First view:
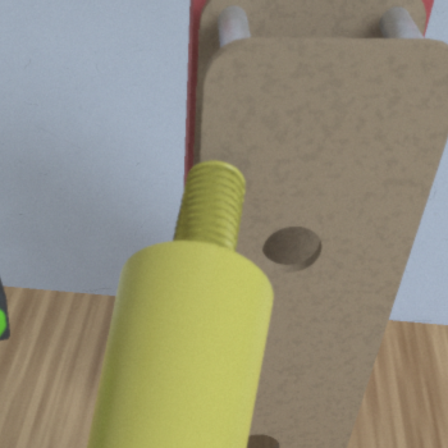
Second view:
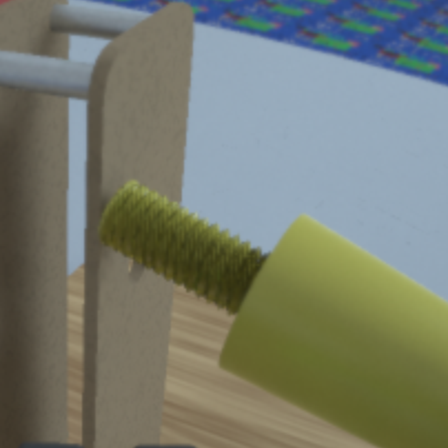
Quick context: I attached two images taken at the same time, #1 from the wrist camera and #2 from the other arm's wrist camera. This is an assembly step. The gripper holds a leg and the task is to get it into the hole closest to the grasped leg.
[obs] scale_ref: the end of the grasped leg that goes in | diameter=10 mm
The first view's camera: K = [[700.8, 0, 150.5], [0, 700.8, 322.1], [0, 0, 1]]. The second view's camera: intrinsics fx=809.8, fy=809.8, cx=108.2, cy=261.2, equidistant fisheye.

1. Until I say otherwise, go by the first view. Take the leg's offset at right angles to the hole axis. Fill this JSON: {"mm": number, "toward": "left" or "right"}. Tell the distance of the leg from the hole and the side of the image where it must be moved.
{"mm": 11.1, "toward": "right"}
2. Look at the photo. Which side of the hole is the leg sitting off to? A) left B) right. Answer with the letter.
A
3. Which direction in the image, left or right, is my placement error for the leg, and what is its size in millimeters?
Left, 11.1 mm
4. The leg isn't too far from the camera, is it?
No, it isn't.
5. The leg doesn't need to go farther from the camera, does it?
Yes, it does.
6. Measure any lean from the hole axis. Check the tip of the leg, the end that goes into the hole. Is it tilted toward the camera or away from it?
Toward the camera
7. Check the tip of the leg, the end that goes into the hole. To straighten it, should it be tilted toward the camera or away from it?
Away from it
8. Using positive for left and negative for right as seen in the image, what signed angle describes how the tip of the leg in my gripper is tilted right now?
-12°
